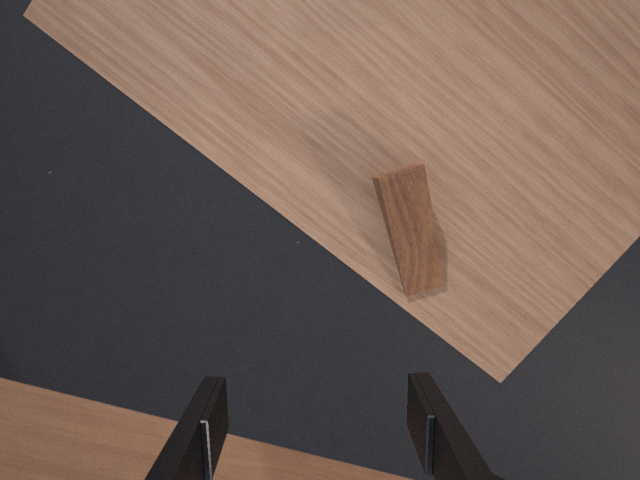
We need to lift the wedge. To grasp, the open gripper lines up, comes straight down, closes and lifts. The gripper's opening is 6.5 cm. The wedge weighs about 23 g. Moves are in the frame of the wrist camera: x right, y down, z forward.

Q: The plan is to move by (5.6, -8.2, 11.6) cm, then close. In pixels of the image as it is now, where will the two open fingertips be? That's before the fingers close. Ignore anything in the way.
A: (353, 204) and (452, 203)

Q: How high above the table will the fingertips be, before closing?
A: 0.6 cm

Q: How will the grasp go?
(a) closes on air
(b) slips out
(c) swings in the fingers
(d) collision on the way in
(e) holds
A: e
